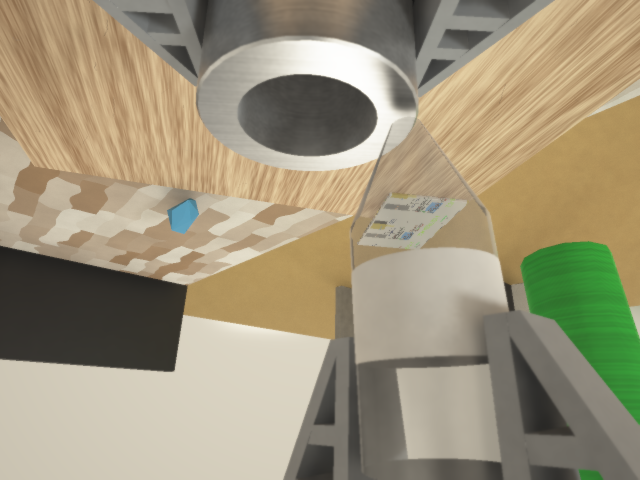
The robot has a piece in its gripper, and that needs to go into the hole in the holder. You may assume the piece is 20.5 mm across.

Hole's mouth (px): (307, 121)
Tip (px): (405, 126)
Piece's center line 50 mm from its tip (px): (445, 467)
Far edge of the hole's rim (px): (314, 156)
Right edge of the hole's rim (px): (377, 119)
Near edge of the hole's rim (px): (298, 74)
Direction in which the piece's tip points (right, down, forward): [-0.02, -0.93, 0.36]
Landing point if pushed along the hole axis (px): (405, 114)
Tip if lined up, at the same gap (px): (307, 133)
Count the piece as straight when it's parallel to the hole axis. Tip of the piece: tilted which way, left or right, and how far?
3° to the left
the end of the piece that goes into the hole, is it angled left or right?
left
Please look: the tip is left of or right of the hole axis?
Right
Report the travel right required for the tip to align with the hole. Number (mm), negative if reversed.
-16.6
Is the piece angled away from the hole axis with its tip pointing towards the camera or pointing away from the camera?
Away
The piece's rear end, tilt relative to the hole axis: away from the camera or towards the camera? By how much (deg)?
Towards, 3 degrees
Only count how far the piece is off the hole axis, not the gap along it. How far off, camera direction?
1.2 mm too close to the camera.
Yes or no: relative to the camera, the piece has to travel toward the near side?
No
